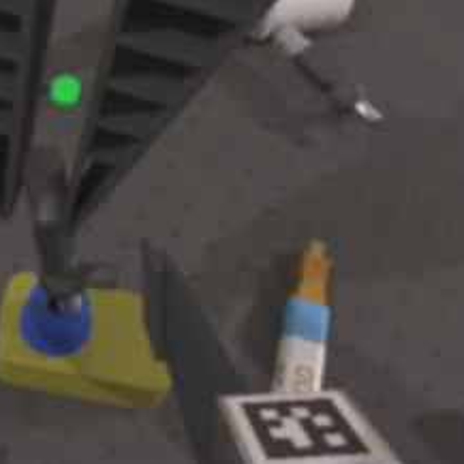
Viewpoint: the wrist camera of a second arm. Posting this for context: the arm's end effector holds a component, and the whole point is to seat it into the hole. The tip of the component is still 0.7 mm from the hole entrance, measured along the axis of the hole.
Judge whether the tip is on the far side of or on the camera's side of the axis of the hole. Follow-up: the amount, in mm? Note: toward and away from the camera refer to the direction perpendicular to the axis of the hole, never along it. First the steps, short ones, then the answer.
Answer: Tip at [70, 306], hole at [58, 302]
Gap along the axis ≈ 0.7 mm
Pushed straight in, it lands at [70, 307]
Its miss has a component of 3.0 px towards the camera
Scale that way ≈ 3.13 px/mm
Offset = 3.0 / 3.13 = 1.0 mm
Answer: camera's side, 1.0 mm
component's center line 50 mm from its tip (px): [45, 186]
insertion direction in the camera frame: [-0.10, 0.52, 0.85]
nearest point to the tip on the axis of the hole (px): [58, 301]
